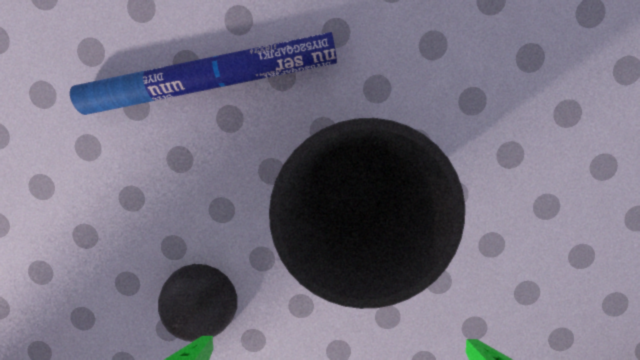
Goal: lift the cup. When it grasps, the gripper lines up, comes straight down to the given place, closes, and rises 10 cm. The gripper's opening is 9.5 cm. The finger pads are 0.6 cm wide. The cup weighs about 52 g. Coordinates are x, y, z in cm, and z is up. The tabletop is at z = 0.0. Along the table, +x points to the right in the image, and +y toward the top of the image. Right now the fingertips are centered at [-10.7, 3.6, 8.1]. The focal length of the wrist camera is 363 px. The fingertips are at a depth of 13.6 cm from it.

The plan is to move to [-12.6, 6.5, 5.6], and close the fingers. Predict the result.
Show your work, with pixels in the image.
Open fingertips: [183, 247] and [402, 248]
Their height above the table: 5.6 cm
Way in: a finger hits the cup at [421, 279].
Answer: A finger hits the cup on the way in.

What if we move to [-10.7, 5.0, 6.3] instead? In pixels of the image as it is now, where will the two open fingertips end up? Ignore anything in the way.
[225, 287] and [451, 289]
